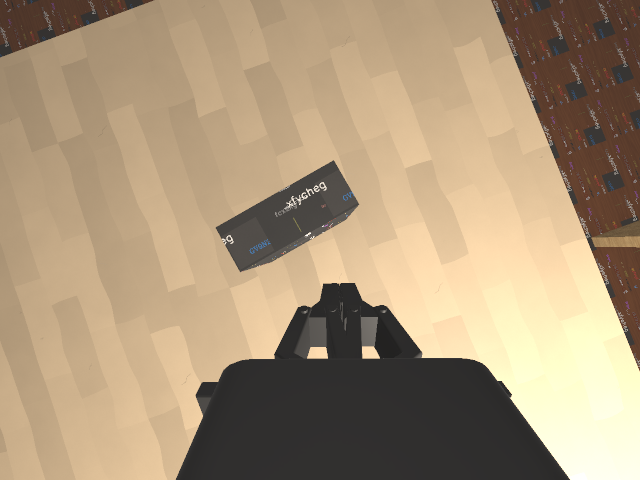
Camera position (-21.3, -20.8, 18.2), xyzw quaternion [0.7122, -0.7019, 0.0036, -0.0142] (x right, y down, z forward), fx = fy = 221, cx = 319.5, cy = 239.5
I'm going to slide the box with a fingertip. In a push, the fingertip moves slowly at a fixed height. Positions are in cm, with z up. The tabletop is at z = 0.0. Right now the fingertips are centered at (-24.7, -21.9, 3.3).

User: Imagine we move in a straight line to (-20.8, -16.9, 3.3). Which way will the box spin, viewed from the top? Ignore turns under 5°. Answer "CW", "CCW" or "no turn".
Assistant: CW

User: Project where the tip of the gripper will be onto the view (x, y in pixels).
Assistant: (264, 237)

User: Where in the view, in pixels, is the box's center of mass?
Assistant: (295, 222)
